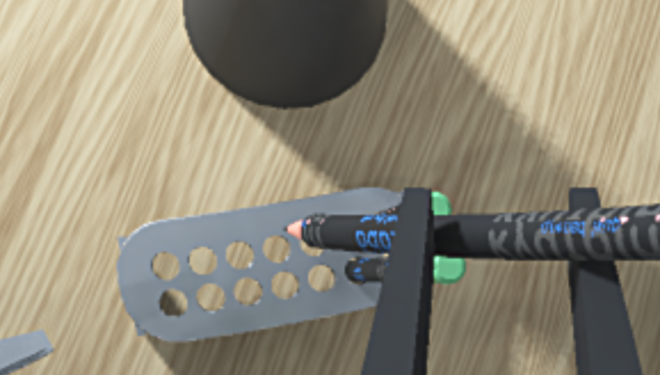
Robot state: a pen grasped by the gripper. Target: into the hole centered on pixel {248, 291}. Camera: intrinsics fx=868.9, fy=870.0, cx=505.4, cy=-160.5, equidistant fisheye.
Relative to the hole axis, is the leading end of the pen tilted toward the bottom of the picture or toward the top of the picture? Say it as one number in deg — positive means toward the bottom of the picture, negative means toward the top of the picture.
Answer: -3
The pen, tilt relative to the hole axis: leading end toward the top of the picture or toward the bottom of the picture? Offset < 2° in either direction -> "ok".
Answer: up
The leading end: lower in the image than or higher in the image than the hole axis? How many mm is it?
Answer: 17 mm higher
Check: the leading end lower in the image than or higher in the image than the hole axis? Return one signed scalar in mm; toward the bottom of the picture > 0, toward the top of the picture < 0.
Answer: -17
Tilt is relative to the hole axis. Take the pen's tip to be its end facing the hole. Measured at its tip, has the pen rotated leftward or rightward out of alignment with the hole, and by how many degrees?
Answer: Leftward, 21°
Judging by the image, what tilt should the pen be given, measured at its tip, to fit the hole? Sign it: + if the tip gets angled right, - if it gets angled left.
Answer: 21°
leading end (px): [285, 229]
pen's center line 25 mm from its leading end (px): [337, 232]
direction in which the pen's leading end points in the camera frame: [-0.63, 0.34, 0.69]
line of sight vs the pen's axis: 25°
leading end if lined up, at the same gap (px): [263, 299]
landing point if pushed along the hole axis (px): [264, 241]
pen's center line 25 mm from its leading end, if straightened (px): [295, 223]
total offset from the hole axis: 17 mm
